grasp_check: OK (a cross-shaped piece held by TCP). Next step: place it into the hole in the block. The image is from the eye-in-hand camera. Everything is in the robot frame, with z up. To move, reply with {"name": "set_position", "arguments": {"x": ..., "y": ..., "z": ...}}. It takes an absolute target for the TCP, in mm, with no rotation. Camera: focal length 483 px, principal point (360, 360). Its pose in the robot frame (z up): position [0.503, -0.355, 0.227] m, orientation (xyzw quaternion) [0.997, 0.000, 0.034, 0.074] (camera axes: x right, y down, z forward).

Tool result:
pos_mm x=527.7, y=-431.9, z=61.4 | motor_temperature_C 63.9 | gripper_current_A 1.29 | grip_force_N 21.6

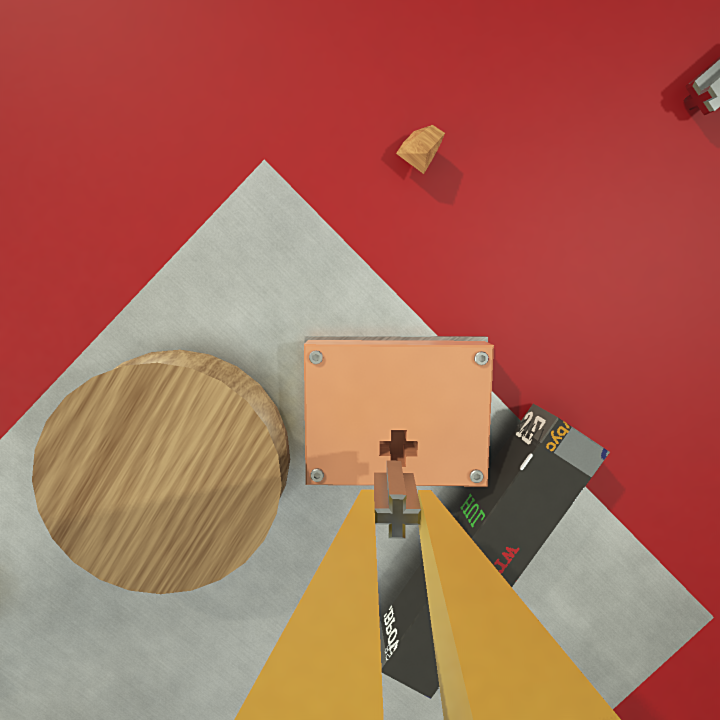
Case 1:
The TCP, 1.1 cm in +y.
{"name": "set_position", "arguments": {"x": 527.7, "y": -420.9, "z": 61.4}}
